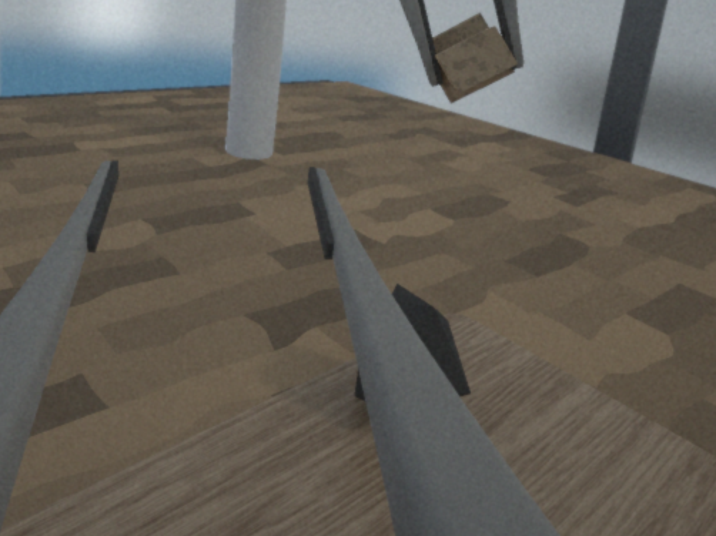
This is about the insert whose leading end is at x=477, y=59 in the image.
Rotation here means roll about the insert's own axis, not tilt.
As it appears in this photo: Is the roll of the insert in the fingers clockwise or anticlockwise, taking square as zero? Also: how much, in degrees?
anticlockwise, 16°
